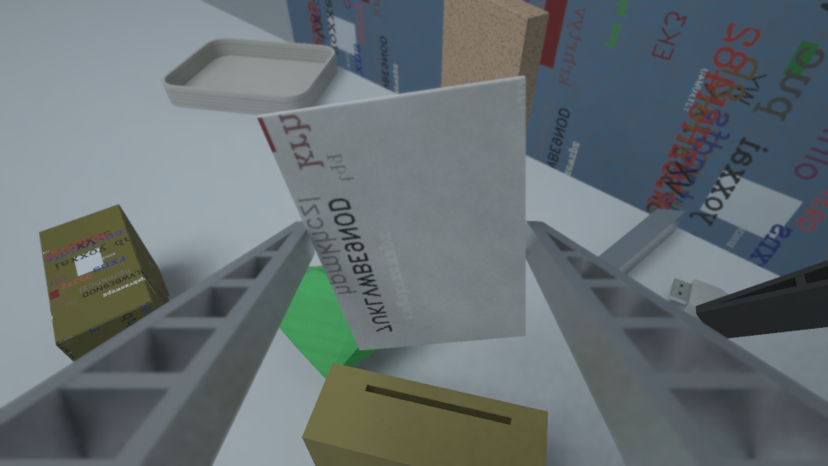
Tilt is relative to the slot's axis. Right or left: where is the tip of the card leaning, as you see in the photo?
right
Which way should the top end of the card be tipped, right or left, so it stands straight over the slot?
It should be tipped right.
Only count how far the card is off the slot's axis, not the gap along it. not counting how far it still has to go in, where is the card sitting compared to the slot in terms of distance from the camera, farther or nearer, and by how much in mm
farther, 3 mm
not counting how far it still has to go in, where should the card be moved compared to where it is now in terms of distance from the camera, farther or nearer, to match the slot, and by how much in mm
nearer, 3 mm
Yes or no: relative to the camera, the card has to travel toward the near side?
Yes
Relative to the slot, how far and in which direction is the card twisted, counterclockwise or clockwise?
It's twisted 13.5° counterclockwise.
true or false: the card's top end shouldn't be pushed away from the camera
true
